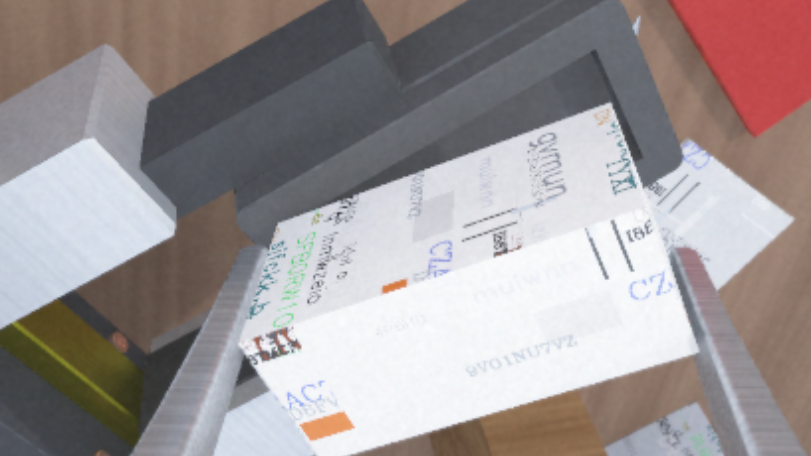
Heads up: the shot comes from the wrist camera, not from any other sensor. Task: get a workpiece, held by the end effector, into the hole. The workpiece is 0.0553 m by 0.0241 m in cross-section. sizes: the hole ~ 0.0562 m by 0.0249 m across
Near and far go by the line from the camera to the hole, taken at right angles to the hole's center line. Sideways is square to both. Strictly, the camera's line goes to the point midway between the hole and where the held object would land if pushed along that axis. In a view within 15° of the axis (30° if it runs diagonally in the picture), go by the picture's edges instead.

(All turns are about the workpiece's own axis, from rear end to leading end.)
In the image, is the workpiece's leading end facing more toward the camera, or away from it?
Away
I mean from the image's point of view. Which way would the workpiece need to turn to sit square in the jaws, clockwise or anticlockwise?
Clockwise
